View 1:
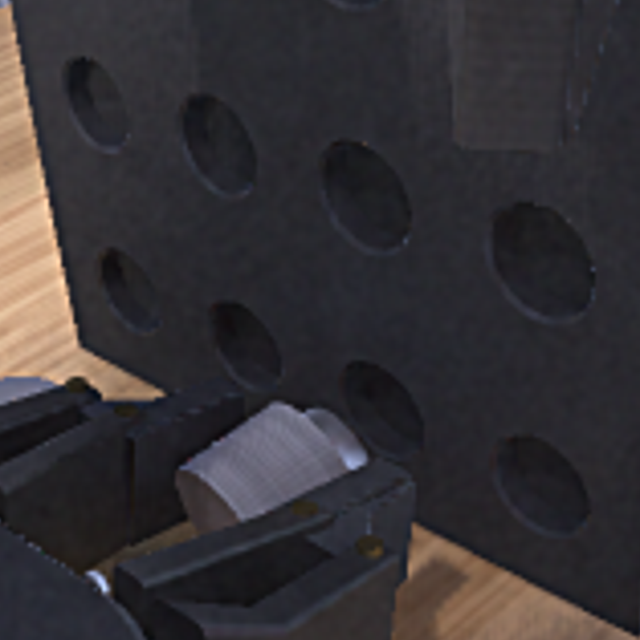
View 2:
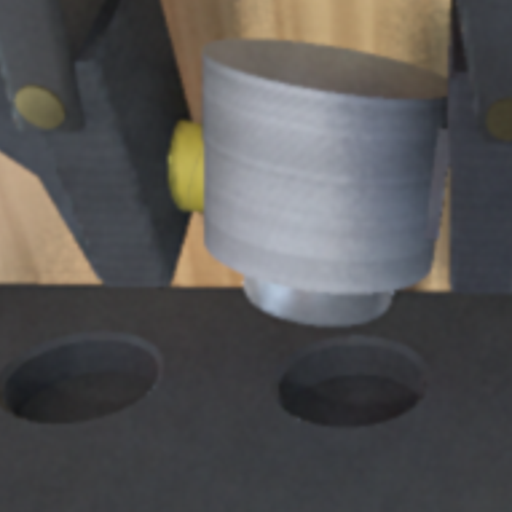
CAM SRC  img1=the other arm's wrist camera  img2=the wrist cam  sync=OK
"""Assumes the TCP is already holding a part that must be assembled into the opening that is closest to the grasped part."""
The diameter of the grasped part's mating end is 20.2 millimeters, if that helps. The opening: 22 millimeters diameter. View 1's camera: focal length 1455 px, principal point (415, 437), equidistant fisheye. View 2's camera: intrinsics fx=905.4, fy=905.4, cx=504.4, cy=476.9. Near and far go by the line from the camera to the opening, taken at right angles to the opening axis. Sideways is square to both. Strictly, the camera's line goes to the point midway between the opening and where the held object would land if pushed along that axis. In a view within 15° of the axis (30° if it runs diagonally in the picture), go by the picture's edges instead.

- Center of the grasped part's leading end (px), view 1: (342, 448)
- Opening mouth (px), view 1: (380, 412)
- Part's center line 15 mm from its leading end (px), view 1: (283, 490)
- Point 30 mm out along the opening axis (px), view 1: (277, 486)
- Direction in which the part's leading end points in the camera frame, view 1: [0.73, -0.55, 0.40]
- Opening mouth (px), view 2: (351, 378)
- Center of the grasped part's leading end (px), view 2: (318, 296)
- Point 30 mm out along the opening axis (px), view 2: (334, 189)
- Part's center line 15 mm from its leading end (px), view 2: (325, 189)
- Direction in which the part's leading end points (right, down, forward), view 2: [-0.17, 0.83, 0.53]
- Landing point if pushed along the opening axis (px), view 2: (328, 384)
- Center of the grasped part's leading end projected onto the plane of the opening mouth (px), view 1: (392, 411)
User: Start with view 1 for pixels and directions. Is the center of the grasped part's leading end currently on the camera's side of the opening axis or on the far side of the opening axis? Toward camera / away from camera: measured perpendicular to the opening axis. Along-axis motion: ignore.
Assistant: Camera's side
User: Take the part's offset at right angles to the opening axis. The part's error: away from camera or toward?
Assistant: Toward the camera.
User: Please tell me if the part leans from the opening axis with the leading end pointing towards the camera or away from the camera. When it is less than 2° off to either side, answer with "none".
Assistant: Towards
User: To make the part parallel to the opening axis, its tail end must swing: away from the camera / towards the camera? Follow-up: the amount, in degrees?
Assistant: 12° towards
